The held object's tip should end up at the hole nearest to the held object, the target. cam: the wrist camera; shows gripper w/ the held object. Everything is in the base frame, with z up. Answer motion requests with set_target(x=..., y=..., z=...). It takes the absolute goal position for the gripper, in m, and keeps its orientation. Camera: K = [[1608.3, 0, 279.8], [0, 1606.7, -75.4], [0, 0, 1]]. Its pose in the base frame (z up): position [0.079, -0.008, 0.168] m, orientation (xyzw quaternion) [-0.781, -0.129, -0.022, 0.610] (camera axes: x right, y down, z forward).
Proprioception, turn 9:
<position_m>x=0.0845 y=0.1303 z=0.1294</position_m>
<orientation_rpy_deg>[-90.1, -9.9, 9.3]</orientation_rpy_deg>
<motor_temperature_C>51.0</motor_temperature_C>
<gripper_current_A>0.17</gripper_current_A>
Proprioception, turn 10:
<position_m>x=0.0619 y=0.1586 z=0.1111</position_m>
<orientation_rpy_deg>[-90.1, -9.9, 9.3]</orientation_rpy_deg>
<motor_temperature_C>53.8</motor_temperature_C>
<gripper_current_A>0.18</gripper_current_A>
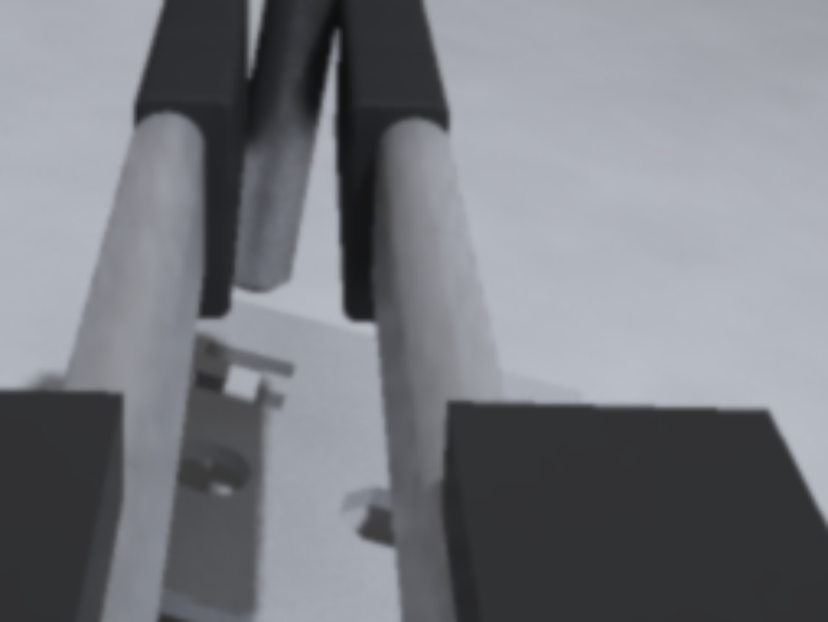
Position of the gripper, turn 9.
x=0.0845 y=0.1303 z=0.1294
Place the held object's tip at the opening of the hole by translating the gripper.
set_target(x=0.0611, y=0.1590, z=0.0866)
